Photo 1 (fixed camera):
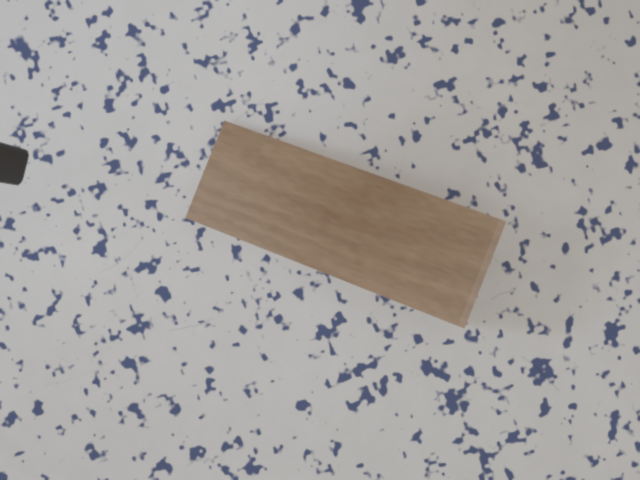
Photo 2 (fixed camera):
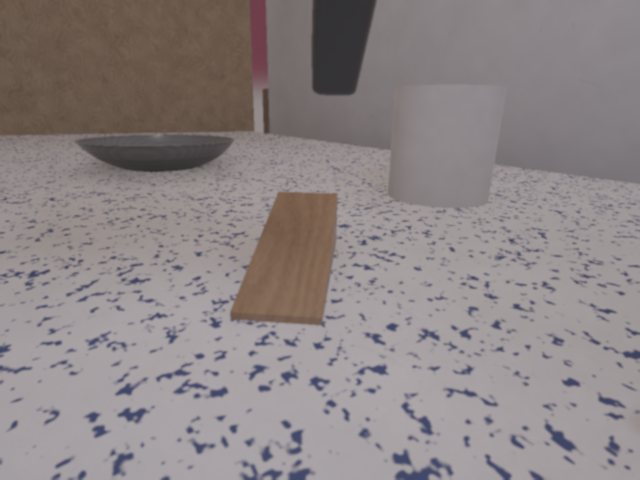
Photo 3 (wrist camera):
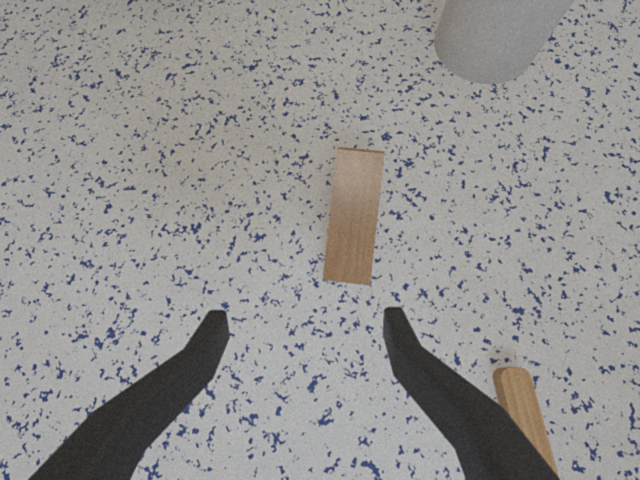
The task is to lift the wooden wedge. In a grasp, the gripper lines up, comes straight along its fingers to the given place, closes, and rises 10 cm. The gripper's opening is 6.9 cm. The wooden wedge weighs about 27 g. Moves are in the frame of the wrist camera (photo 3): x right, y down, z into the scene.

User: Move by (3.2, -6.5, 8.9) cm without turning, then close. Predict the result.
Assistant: It's held firmly, and lifts cleanly.

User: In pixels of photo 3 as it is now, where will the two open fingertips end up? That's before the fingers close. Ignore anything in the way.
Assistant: (307, 202) and (406, 199)

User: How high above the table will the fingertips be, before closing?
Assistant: 1.5 cm

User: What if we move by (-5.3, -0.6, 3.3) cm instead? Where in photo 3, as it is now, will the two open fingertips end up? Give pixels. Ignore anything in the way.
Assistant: (146, 299) and (273, 296)

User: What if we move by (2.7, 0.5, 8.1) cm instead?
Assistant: (299, 303) and (401, 301)

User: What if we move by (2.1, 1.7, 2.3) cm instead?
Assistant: (281, 347) and (416, 345)

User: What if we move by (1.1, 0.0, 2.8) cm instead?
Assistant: (262, 312) and (393, 310)

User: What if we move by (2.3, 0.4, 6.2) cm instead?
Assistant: (290, 308) and (401, 306)

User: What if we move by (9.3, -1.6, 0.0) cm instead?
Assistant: (436, 288) and (592, 285)

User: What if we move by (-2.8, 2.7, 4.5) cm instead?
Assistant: (199, 353) and (319, 351)

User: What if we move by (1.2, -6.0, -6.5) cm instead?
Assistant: (209, 155) and (473, 148)
